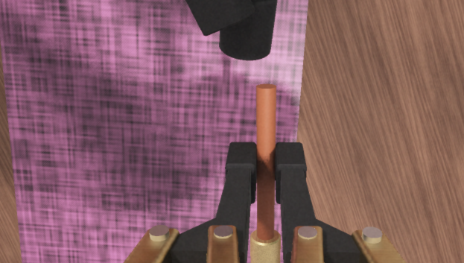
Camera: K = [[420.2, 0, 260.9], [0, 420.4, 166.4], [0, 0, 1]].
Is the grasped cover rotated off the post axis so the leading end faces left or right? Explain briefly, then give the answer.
Leading end at (245, 48)
10 mm back along its center line: (247, 19)
If it were straight, that would be at (244, 16)
The difference has a component of 3.2 px right
At about 3.09 px/mm, that's 3.2 / 3.09 = 1.0 mm
Its tail end leans asin(1.0 / 10) = 6° that way, so its leading end points left
Final answer: Left
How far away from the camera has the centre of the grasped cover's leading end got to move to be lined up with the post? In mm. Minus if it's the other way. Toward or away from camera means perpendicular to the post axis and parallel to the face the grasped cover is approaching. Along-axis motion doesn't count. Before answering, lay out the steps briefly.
Leading end at (245, 48), post at (266, 86)
Gap along the axis ≈ 11.2 mm
Pushed straight on, it lands at (245, 81)
Its miss has a component of 5.2 px away from the camera
Scale that way ≈ 0.7 px/mm
Offset = 5.2 / 0.7 = 7.4 mm
Final answer: -7.4
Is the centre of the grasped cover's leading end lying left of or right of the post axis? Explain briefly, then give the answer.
Leading end at (245, 48), post at (266, 86)
Gap along the axis ≈ 11.2 mm
Pushed straight on, it lands at (245, 81)
Its miss has a component of 20.8 px left
Scale that way ≈ 2.94 px/mm
Offset = 20.8 / 2.94 = 7.1 mm
Final answer: Left
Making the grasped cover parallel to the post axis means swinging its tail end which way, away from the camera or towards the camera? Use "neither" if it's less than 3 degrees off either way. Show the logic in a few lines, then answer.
If it were straight, the grasped cover would be seen about 81° from end-on
It's seen about 63° from end-on
Its tail end leans 81 - 63 = 18° towards the camera, so its leading end points away from the camera
Final answer: Away
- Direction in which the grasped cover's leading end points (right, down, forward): [-0.11, 0.73, 0.68]
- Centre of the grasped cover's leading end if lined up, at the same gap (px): (266, 51)
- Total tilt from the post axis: 19 degrees
